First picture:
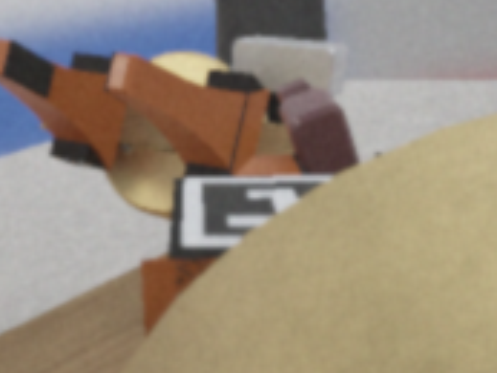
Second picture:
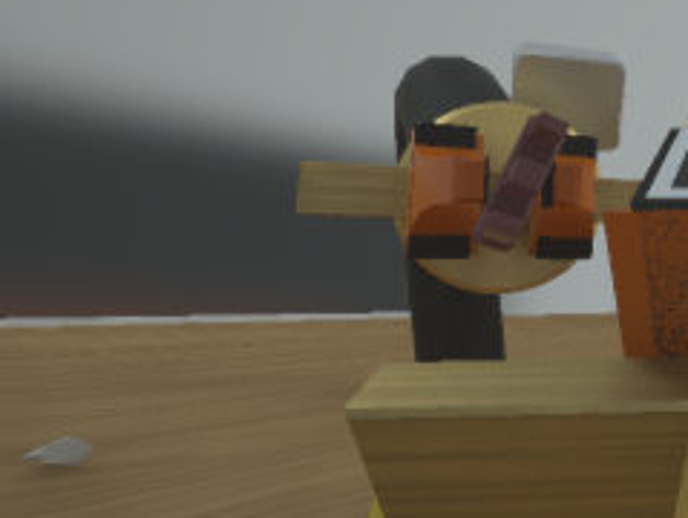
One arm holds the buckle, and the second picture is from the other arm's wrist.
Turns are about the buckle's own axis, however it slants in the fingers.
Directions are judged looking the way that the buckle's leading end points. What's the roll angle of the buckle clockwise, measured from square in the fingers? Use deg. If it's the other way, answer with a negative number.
-21
